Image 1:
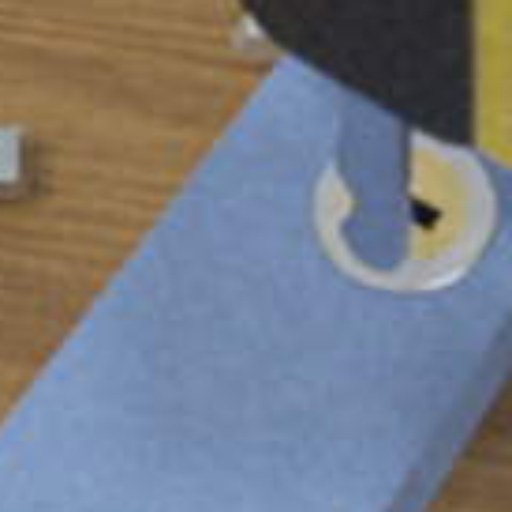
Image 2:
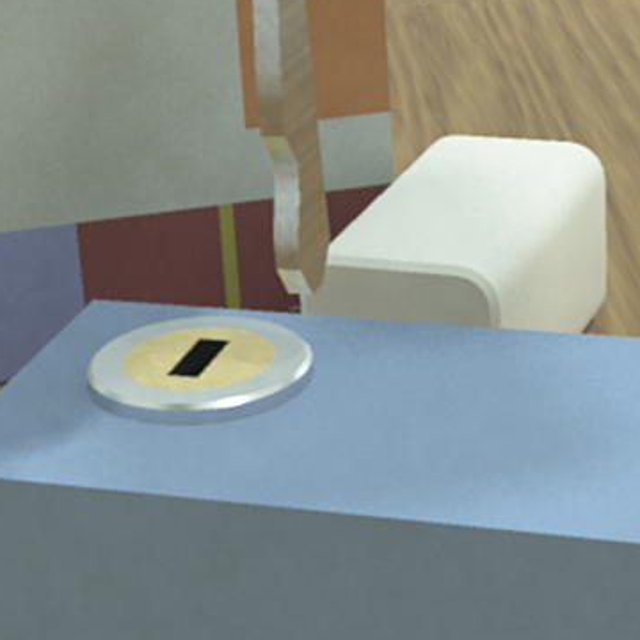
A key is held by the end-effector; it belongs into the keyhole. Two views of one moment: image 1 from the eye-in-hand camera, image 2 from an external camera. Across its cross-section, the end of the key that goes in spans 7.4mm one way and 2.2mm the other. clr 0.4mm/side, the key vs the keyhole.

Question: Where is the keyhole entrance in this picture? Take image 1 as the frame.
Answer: (404, 204)
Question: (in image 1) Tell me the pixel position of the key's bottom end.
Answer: (371, 258)
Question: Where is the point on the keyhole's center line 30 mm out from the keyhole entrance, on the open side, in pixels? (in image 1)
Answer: (412, 39)
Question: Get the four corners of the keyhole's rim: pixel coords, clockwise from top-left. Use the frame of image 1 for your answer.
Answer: (378, 175), (444, 212), (430, 233), (364, 196)
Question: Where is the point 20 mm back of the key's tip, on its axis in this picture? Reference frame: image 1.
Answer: (369, 148)
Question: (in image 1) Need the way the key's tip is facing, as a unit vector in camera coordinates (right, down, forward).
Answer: [0.04, 0.44, 0.90]
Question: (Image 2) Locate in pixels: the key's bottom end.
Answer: (305, 288)
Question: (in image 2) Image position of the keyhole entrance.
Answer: (198, 358)
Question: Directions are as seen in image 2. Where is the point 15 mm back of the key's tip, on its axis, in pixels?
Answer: (287, 122)
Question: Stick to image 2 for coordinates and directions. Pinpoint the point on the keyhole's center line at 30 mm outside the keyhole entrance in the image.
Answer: (169, 23)
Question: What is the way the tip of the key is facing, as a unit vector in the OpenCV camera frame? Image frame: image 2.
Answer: [0.13, 0.91, 0.40]
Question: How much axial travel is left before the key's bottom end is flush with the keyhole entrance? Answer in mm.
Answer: 6.4 mm
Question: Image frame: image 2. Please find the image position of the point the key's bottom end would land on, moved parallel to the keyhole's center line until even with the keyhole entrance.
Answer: (310, 357)
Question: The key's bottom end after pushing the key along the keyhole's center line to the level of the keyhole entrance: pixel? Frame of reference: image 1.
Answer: (371, 284)
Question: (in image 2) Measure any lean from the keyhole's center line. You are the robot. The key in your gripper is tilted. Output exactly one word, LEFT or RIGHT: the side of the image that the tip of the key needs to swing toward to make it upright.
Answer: LEFT
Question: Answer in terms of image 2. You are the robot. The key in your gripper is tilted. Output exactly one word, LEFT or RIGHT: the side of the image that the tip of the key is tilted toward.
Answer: RIGHT
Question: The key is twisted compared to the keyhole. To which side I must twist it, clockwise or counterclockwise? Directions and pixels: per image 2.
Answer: Counterclockwise
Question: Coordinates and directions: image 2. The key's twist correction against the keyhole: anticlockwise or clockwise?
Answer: The twist correction is anticlockwise.
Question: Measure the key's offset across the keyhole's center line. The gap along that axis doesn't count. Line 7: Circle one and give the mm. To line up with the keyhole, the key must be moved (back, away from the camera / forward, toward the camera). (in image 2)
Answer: Back, away from the camera, 1.7 mm
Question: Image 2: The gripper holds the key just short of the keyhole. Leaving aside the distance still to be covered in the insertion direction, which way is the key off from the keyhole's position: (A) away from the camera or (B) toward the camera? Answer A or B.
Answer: B
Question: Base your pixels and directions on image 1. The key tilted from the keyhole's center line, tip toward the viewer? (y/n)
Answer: Yes
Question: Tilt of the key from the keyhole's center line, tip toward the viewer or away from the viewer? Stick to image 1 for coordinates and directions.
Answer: Toward
